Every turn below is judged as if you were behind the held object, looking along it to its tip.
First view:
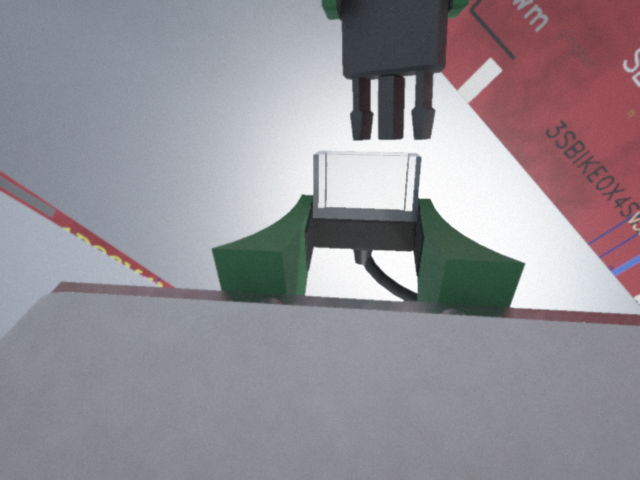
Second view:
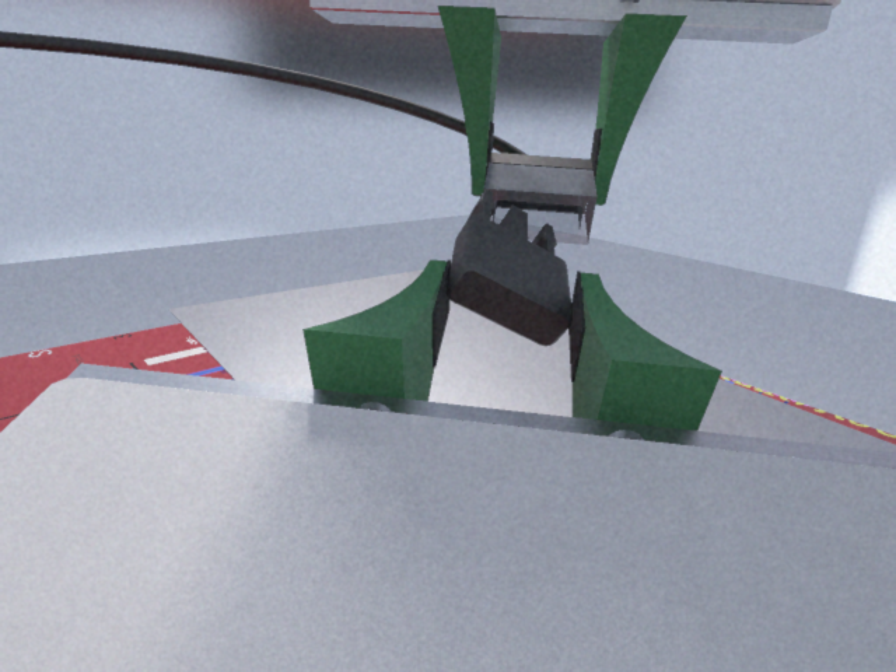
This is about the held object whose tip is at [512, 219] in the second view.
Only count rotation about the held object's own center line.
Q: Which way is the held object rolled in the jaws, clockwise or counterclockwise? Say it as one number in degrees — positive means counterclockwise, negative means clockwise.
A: -28

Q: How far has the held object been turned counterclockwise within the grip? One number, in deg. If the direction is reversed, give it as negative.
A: -28

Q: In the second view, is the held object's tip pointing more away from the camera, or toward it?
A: Away
